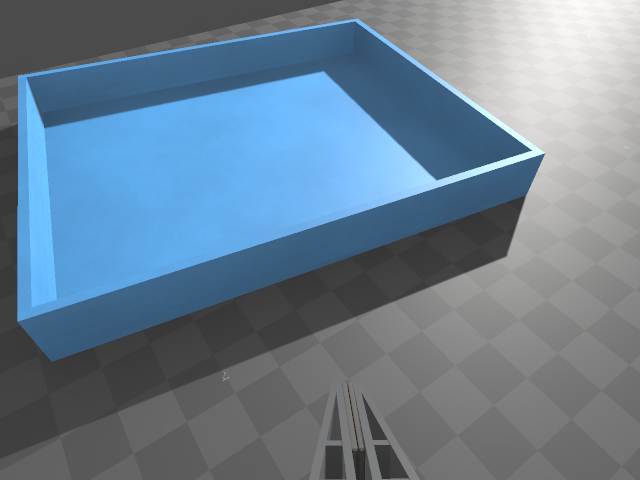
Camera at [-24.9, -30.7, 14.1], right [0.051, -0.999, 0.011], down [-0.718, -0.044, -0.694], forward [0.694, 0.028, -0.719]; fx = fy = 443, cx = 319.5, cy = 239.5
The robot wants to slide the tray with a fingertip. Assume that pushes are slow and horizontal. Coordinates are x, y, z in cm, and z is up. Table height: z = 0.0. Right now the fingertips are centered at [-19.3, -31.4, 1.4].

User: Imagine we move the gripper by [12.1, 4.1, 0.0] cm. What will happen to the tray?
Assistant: It slides along with almost no turn.

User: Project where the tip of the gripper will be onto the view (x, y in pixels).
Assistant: [264, 156]

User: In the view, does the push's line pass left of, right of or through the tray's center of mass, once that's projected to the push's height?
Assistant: Through it

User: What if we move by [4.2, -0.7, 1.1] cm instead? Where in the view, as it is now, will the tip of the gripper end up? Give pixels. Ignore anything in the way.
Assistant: [371, 270]

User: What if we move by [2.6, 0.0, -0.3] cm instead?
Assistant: [347, 332]

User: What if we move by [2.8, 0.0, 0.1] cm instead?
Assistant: [347, 321]

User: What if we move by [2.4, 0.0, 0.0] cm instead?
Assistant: [347, 333]
